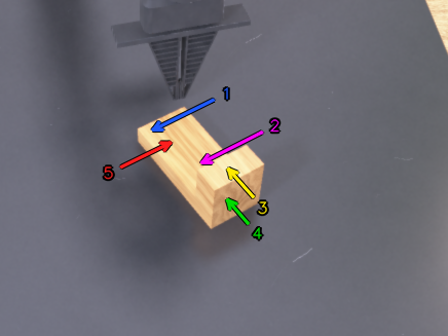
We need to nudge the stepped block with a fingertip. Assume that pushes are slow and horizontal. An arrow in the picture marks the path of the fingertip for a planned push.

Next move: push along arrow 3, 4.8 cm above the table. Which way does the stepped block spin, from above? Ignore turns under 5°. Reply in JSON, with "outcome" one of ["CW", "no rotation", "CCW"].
{"outcome": "no rotation"}
